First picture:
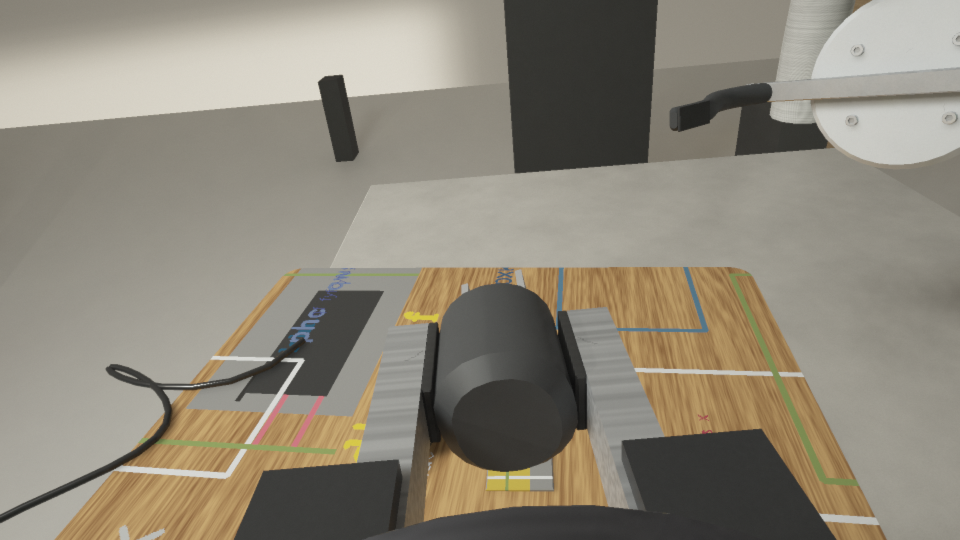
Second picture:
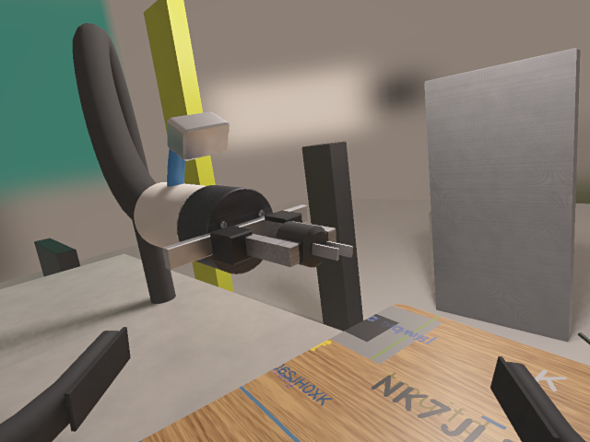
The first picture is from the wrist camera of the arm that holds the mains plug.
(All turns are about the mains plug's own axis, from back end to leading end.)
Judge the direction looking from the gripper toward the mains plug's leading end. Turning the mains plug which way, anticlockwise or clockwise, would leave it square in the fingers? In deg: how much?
Clockwise, 11°
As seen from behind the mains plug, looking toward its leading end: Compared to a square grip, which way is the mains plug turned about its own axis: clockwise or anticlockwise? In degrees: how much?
Anticlockwise, 11°
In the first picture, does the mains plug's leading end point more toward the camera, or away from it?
Away
